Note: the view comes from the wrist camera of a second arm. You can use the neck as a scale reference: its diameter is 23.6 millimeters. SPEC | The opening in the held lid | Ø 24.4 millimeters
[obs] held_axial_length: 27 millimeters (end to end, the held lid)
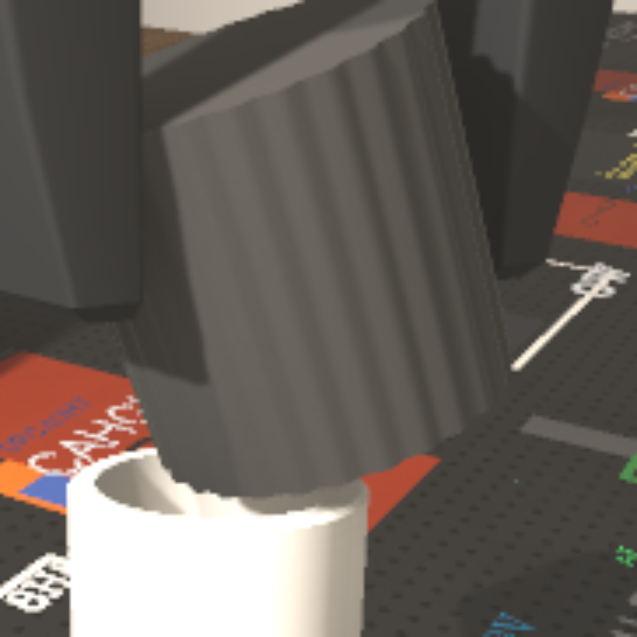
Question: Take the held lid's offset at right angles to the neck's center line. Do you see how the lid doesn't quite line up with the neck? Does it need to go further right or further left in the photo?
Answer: It needs to go further left.

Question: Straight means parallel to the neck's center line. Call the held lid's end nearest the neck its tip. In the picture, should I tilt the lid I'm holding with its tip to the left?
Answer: Yes

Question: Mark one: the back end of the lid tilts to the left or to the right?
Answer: left

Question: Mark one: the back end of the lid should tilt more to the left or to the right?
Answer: right

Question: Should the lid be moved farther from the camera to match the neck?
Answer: No

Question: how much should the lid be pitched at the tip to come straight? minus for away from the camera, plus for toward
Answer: +11.9°

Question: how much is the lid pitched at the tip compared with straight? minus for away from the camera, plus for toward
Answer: -11.9°

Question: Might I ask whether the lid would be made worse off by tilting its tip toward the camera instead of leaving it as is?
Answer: No
